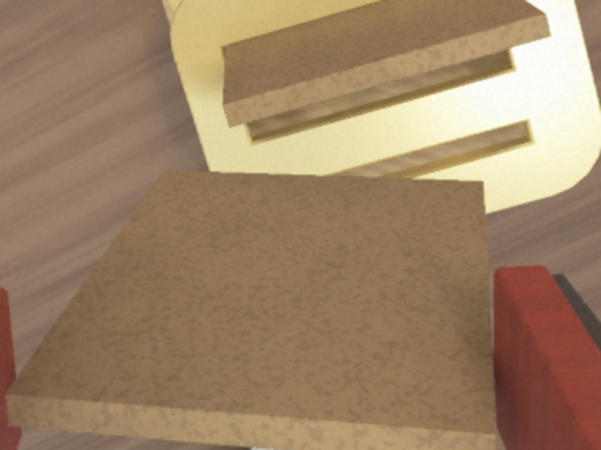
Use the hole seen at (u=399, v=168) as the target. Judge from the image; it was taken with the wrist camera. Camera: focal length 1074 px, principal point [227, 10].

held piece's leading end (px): [318, 185]
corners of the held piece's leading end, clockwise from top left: [163, 169], [483, 180], [483, 203], [164, 191]
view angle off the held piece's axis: 24 deg
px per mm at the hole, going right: 4.7
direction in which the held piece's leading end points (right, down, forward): [0.21, -0.23, 0.95]
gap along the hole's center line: 39.2 mm
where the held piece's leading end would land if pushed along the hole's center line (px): [305, 121]
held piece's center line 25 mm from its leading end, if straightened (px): [330, 242]

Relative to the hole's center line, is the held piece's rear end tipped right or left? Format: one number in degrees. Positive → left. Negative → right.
12

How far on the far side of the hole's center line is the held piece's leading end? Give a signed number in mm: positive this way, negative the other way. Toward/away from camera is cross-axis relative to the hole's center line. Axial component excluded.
-16.3

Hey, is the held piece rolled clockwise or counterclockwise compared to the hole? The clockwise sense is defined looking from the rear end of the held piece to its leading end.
clockwise

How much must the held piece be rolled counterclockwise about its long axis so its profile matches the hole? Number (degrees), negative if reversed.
14
